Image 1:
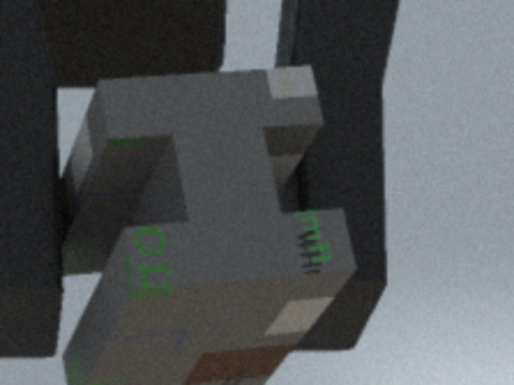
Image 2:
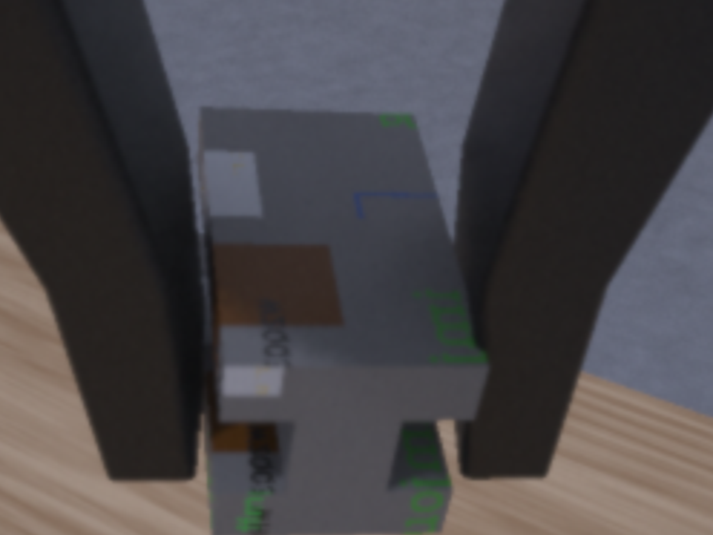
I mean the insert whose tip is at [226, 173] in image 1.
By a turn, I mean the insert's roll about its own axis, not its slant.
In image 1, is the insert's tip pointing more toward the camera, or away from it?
toward
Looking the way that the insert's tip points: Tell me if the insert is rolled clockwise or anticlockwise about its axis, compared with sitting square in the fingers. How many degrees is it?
clockwise, 7.0°
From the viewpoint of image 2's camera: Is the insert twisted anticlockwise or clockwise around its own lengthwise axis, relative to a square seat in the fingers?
clockwise
